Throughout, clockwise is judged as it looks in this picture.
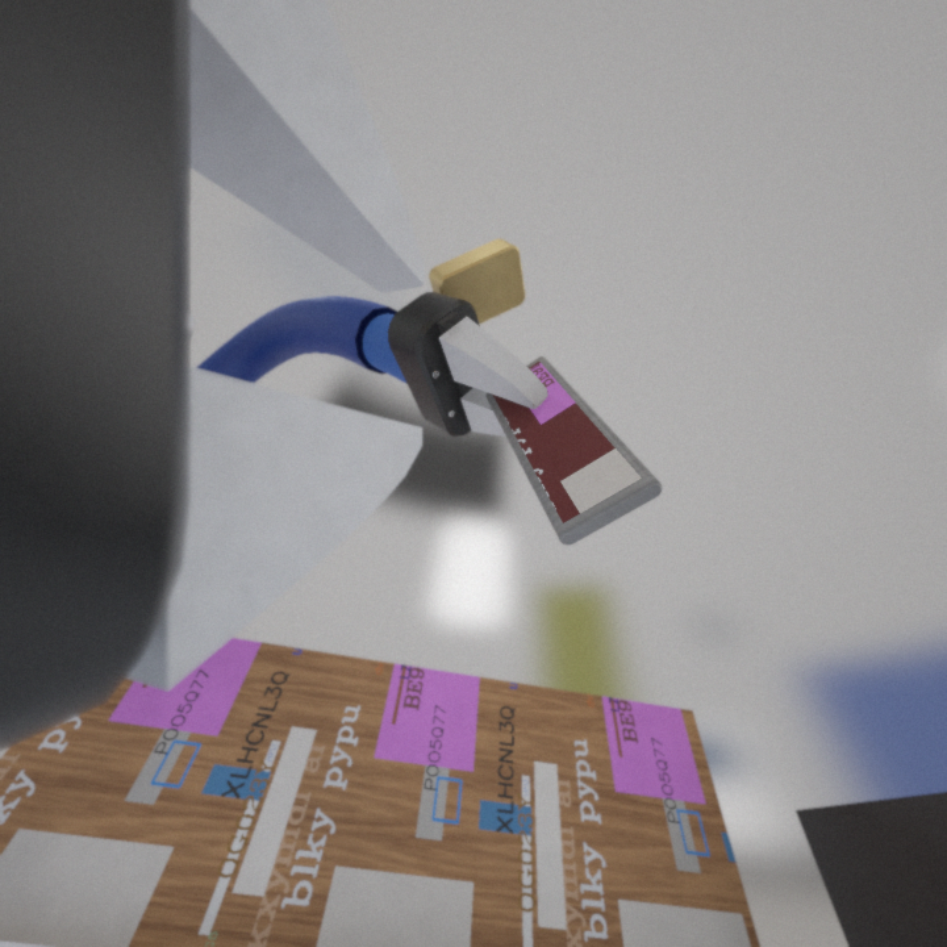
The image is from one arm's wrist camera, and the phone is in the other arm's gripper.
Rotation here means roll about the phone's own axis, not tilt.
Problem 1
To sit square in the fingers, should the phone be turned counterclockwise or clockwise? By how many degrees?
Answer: 16° clockwise
